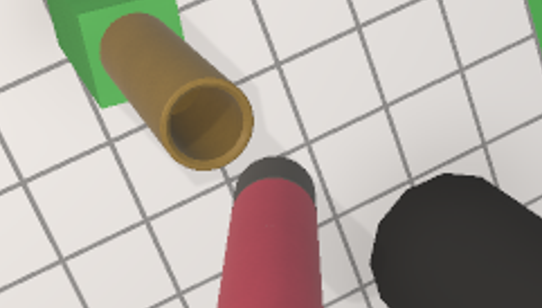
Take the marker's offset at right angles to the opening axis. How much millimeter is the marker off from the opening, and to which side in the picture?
0.9 mm to the right
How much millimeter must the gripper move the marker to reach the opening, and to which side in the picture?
0.9 mm to the left
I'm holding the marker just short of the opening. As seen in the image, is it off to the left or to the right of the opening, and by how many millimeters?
To the right, 0.9 mm
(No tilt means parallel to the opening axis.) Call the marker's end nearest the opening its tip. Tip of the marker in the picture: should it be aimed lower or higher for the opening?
higher
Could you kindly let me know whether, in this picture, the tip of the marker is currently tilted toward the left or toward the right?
The tip is tilted toward the right.
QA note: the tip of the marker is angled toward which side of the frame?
Right
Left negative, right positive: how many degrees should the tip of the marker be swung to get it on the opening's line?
-19°
